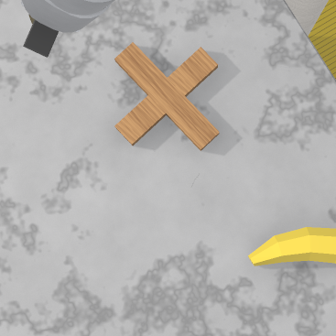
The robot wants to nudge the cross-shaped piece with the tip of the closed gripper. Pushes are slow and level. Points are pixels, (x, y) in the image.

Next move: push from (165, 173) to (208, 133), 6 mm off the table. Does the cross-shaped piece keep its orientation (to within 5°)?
No
